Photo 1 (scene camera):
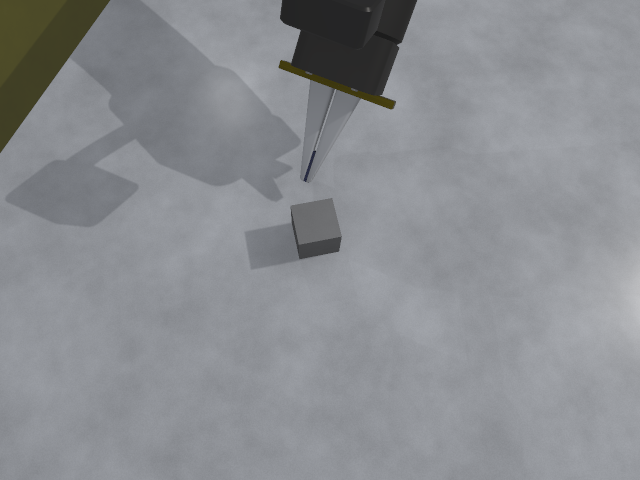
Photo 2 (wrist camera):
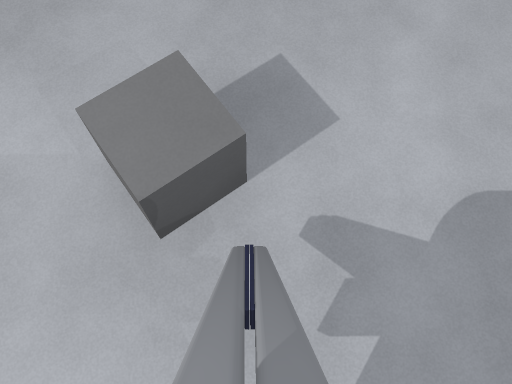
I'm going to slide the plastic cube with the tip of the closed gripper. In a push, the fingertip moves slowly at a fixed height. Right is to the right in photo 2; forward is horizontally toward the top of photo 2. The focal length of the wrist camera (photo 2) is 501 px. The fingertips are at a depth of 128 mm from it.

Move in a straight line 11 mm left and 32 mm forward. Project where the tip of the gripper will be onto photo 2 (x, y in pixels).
(208, 142)

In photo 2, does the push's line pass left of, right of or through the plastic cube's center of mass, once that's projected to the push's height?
Right of it

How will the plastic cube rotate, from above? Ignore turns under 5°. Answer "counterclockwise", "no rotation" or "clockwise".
counterclockwise
